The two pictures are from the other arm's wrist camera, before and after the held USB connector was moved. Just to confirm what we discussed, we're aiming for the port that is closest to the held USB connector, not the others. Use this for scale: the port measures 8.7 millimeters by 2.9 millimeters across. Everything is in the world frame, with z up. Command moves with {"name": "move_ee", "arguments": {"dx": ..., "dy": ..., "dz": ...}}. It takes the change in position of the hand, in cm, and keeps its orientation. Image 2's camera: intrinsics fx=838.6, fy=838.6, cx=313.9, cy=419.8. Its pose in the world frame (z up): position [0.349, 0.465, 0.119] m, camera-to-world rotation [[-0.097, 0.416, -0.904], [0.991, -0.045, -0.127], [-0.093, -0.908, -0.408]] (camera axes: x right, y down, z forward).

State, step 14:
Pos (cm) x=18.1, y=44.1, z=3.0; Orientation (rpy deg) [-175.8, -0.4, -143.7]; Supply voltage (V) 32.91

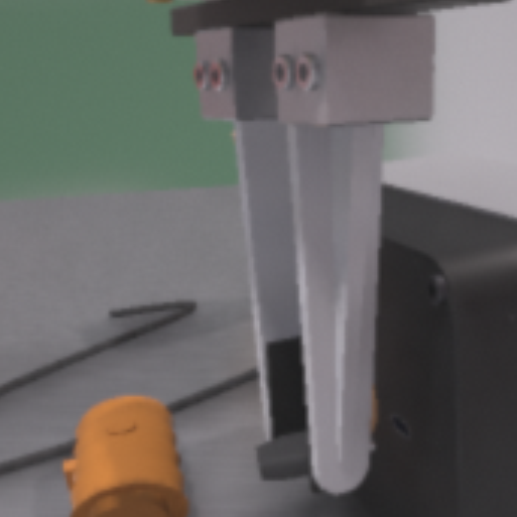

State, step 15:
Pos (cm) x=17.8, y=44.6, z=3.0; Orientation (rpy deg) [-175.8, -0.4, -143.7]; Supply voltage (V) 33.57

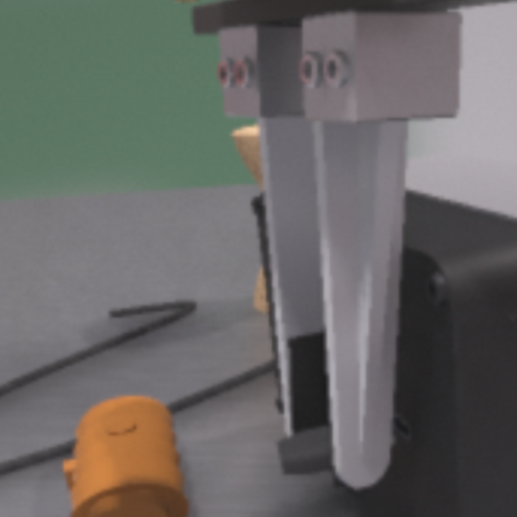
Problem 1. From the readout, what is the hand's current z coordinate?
3.0
